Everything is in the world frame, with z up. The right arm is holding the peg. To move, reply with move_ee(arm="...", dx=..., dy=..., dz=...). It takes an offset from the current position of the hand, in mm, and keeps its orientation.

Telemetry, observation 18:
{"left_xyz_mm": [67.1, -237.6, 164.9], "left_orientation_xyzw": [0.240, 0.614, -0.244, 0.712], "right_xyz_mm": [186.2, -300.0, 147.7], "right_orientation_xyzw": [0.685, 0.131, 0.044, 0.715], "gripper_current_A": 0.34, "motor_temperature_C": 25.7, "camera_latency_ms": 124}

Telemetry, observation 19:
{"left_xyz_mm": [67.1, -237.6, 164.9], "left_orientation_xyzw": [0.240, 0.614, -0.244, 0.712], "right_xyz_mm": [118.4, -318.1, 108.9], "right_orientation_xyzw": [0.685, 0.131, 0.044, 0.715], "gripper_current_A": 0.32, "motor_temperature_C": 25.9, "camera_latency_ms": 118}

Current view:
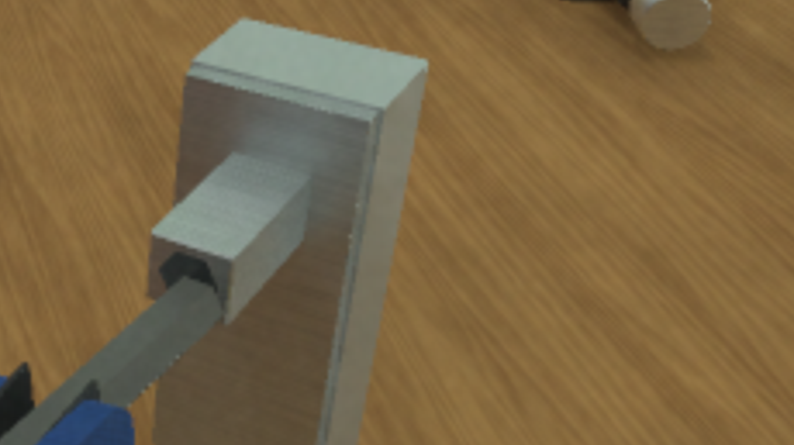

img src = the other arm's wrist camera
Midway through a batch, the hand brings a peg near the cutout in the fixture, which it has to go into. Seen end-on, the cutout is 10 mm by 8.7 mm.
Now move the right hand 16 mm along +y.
move_ee(arm="right", dx=0.0, dy=16.0, dz=0.0)
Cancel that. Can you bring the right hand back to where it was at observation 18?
move_ee(arm="right", dx=67.8, dy=18.1, dz=38.8)
